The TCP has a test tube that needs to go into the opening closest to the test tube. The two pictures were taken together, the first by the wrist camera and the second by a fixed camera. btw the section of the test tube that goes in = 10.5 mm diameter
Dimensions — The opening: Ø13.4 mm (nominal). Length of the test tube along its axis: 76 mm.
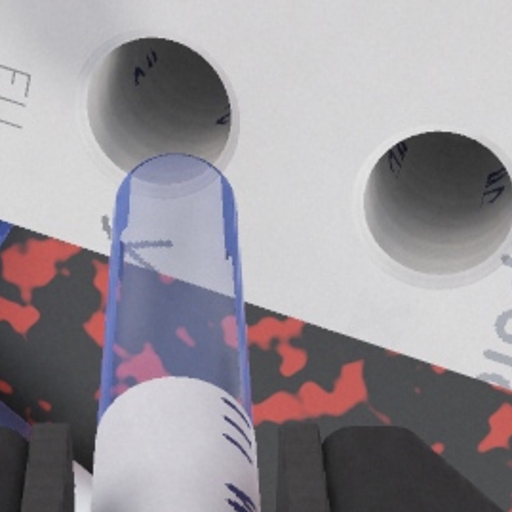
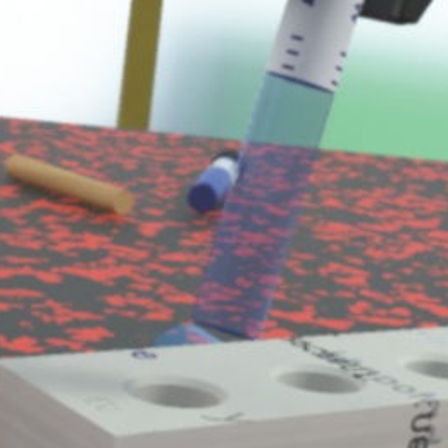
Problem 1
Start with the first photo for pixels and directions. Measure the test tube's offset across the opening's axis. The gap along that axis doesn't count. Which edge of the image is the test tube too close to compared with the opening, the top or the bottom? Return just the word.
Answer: bottom
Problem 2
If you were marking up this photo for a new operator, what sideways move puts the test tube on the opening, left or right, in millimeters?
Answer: Left, 4 mm
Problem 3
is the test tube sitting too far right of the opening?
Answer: yes
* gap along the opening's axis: 10 mm
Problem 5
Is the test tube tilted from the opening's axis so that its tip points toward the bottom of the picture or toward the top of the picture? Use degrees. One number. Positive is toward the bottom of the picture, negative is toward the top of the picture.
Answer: -1
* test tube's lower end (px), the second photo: (224, 330)
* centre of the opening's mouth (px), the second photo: (175, 391)
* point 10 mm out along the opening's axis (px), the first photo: (125, 158)
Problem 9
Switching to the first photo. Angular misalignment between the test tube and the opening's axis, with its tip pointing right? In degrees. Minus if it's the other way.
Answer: -14
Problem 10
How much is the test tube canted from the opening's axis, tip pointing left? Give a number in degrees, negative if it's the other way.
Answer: 14
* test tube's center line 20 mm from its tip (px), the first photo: (175, 319)
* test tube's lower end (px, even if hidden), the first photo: (175, 207)
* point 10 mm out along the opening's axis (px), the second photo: (183, 325)
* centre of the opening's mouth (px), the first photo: (155, 116)
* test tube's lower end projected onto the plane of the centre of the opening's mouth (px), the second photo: (216, 394)
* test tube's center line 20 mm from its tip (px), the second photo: (264, 198)
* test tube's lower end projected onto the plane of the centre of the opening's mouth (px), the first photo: (201, 164)
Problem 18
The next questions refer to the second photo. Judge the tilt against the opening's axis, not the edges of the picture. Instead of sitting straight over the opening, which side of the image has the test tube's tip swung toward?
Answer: Left
